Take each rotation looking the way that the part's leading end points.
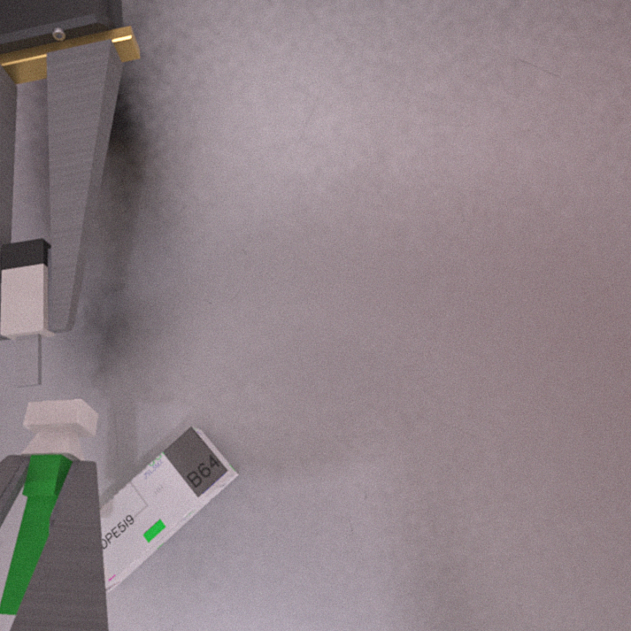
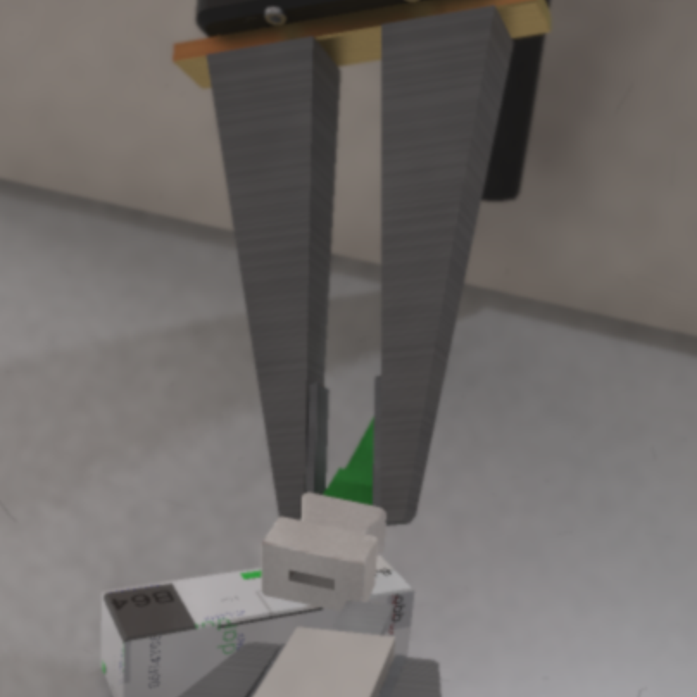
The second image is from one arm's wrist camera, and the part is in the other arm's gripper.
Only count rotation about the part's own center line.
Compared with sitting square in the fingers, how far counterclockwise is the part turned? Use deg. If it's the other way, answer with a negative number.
+21
